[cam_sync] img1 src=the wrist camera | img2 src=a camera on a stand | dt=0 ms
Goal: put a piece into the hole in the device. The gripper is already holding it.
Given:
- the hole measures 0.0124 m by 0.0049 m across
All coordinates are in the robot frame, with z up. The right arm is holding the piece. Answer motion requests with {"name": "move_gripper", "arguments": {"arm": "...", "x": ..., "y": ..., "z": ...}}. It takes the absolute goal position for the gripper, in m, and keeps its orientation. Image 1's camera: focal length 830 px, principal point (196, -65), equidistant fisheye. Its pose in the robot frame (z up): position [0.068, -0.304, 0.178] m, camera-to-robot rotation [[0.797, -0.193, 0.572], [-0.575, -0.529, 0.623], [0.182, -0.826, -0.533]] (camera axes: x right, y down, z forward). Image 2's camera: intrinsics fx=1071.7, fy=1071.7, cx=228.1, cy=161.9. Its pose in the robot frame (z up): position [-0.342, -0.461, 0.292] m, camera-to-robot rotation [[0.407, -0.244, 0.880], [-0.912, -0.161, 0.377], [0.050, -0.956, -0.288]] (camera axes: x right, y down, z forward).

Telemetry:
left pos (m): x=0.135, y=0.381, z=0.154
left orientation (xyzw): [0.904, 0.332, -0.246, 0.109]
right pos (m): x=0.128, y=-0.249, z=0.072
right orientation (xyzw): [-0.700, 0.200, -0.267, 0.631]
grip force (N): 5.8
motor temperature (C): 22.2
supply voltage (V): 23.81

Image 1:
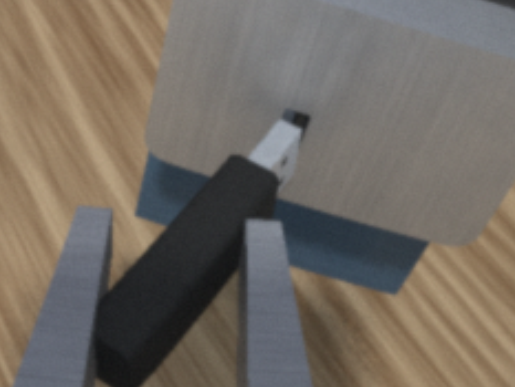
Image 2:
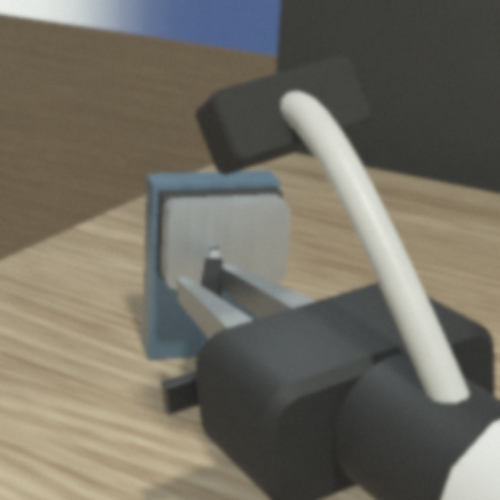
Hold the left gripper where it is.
{"name": "move_gripper", "arguments": {"arm": "left", "x": 0.135, "y": 0.381, "z": 0.154}}

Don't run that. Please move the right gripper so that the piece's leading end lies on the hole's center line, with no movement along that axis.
{"name": "move_gripper", "arguments": {"arm": "right", "x": 0.128, "y": -0.249, "z": 0.071}}
